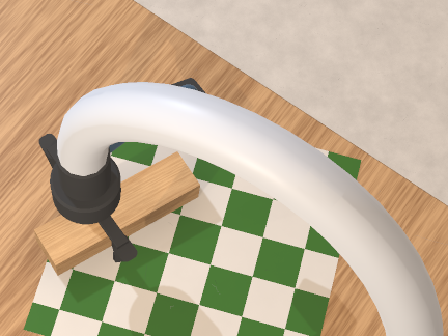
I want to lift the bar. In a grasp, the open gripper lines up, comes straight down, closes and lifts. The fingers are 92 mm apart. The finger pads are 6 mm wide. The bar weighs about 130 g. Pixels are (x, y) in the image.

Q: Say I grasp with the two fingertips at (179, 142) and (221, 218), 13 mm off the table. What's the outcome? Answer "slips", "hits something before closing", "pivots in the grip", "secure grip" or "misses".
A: misses
